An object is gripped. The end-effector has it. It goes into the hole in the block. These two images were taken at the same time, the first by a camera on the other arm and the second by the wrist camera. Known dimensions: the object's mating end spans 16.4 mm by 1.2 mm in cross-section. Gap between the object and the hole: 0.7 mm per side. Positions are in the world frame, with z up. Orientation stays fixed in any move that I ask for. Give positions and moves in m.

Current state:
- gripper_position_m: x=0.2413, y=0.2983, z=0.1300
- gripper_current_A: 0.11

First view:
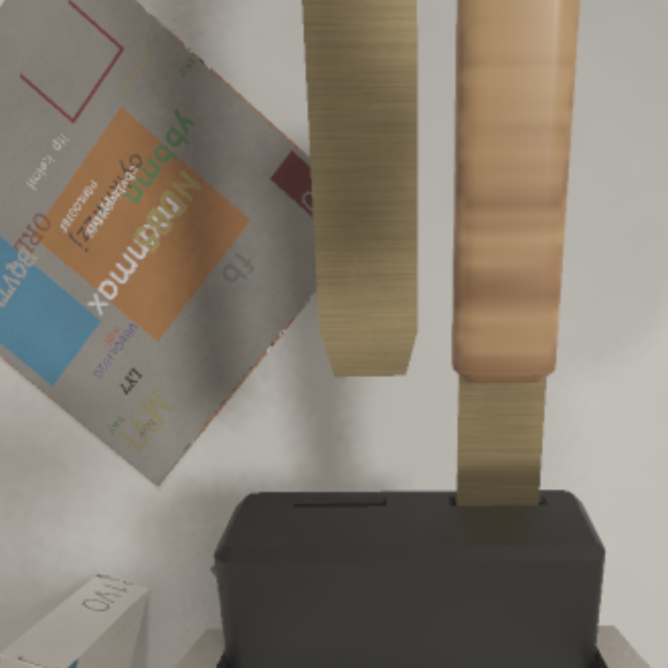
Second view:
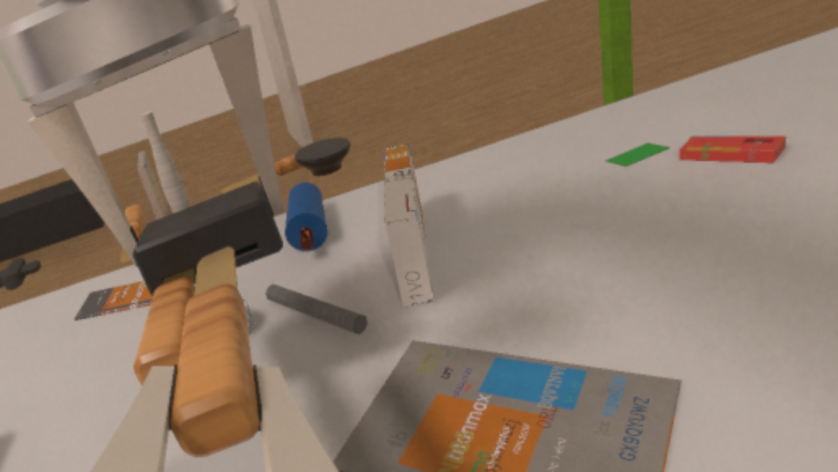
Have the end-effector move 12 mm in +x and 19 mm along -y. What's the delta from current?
x=0.0120, y=-0.0190, z=0.0000

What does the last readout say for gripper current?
0.11 A
